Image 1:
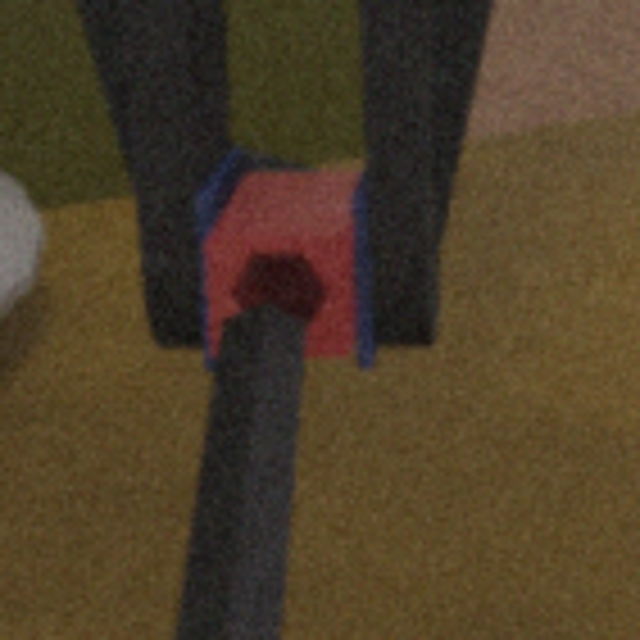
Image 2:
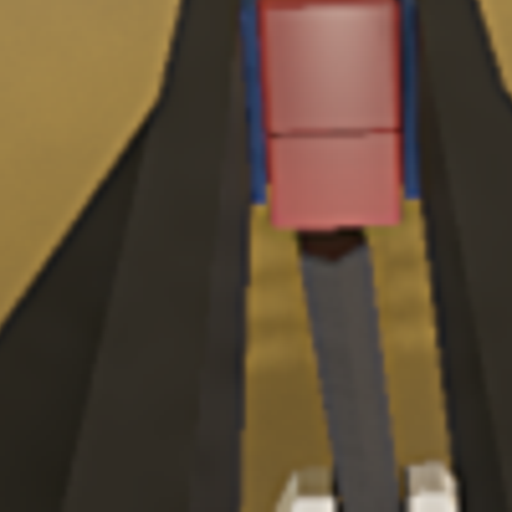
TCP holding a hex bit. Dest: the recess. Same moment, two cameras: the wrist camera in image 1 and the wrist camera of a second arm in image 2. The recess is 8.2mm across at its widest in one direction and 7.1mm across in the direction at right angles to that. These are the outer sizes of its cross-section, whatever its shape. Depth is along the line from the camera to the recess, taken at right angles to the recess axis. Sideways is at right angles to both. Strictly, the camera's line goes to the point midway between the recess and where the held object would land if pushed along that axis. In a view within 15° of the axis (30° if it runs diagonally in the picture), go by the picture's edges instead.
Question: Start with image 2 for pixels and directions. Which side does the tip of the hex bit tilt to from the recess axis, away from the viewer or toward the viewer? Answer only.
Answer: toward

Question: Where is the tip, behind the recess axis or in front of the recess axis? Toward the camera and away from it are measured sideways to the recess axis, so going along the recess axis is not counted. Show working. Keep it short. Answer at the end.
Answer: Image 2: tip at [331, 236], recess at [335, 193]
Image 1: tip at [263, 340], recess at [279, 298]
Let g be the gap along the axis, d the offset away from image 2's camera, and s the offset to the right in image 2
s ≈ -0.5 mm
In image 2 it looks 4.3 mm out along the axis: 0.8 g - 0.59 d = 4.3
In image 1 it looks 3.6 mm out along the axis: 0.31 g + 0.87 d - 0.39 s = 3.6
Solving: g = 6.5 mm, d = 1.6 mm
Final answer: behind

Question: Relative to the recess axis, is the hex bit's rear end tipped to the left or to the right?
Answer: right

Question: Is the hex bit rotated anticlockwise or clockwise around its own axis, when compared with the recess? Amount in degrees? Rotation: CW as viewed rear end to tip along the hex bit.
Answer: anticlockwise, 23 degrees
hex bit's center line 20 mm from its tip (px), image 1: [248, 474]
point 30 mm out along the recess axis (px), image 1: [228, 418]
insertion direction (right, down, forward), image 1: [-0.01, -0.28, 0.96]
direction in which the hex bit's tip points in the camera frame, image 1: [-0.07, -0.47, 0.88]
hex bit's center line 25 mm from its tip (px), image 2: [351, 378]
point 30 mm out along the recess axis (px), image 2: [344, 414]
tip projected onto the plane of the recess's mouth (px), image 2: [329, 183]
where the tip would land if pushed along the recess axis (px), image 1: [273, 317]

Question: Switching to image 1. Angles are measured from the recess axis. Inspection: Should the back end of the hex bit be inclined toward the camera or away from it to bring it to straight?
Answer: The back end should be inclined 10° toward the camera.

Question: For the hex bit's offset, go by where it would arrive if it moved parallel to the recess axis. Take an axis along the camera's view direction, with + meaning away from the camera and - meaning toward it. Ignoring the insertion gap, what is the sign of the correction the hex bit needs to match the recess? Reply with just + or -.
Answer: -

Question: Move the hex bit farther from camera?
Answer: No
